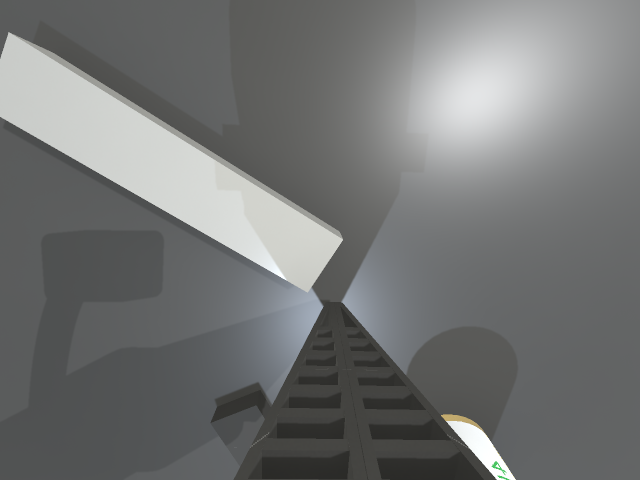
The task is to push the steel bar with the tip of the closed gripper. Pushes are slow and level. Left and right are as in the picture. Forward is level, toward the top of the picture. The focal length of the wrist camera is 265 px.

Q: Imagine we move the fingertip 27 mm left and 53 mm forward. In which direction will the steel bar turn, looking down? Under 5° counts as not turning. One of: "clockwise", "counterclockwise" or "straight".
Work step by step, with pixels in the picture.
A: The push goes from (333, 313) to (282, 221).
In the picture, it goes mostly up.
The center of mass is at (186, 178).
The push's line passes right of the center of mass.
Pushing up, right of the center of mass, turns it counterclockwise.
Answer: counterclockwise
